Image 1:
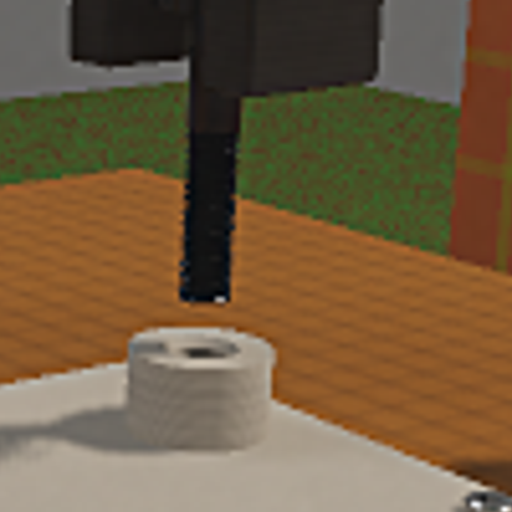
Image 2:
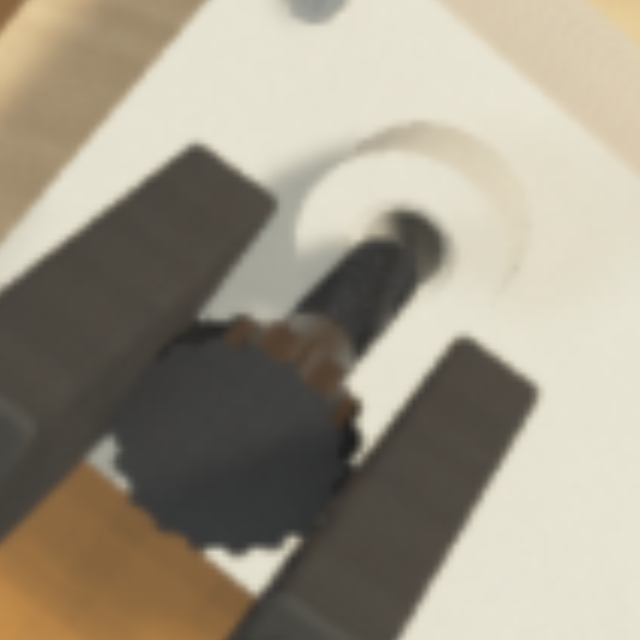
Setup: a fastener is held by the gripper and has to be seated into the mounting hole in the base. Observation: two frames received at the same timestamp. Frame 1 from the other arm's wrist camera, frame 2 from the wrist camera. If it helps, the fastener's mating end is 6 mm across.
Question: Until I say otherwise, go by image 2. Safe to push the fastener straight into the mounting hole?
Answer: Yes. It's lined up and straight, so slide it straight in.

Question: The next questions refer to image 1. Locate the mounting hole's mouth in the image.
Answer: (200, 347)

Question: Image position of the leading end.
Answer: (204, 298)

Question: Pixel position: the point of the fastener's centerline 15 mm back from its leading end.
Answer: (211, 164)

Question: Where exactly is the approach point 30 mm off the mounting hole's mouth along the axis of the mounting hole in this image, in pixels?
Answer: (215, 77)

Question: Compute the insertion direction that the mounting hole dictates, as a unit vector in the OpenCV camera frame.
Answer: [-0.04, 0.96, 0.26]

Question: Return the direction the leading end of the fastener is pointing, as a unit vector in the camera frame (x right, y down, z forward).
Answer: [-0.03, 0.97, 0.26]

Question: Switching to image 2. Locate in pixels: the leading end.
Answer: (382, 273)

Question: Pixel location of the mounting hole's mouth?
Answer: (400, 253)

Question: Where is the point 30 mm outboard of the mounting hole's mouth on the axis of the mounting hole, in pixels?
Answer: (285, 384)

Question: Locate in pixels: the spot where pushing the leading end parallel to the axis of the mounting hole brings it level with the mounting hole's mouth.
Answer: (400, 251)

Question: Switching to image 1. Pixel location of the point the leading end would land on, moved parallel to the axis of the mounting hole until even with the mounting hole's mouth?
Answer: (201, 347)

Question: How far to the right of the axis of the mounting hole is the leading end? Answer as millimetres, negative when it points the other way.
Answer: +0.1
